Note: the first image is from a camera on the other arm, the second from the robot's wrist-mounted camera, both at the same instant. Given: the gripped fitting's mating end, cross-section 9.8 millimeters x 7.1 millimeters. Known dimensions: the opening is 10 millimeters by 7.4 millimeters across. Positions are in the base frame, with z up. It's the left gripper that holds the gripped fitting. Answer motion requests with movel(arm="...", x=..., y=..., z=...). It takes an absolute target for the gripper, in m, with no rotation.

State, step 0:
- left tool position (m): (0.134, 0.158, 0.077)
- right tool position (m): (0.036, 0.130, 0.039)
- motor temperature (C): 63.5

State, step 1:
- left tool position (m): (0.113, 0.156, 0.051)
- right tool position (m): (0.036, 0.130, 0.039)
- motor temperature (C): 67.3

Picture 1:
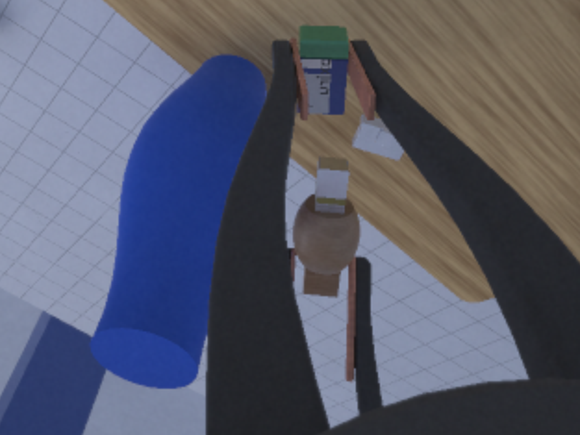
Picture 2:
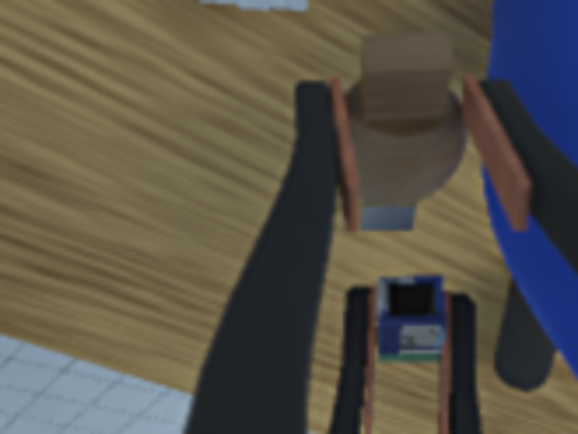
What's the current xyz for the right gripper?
(0.036, 0.130, 0.039)
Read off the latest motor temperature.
67.3 C
